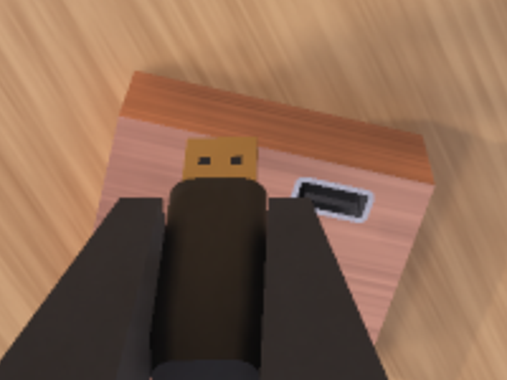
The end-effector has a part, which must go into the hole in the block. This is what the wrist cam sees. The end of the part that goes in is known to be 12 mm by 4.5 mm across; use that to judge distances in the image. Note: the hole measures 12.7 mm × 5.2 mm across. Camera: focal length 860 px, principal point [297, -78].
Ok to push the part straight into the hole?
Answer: Not yet. Swing the part's rear end 9 degrees nearer to the camera, pivoting on its tip. Twist it 14 degrees clockwise, as seen from its rear end. Shift the part 19.4 mm to the right and 14.2 mm further from the camera. Then slide it straight in.
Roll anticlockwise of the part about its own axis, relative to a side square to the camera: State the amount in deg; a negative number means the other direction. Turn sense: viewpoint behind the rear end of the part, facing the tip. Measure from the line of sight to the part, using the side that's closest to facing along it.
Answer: 5
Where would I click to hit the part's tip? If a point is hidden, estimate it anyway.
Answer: [222, 146]
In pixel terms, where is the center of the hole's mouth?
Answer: [331, 199]
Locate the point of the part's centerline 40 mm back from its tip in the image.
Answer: [206, 363]
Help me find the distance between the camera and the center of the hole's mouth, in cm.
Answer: 16.4 cm
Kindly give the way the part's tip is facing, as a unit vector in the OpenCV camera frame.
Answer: [-0.03, -0.48, 0.88]
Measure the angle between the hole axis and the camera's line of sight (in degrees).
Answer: 38 degrees
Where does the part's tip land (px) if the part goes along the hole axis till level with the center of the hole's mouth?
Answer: [224, 130]
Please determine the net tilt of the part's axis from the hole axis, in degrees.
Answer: 9 degrees
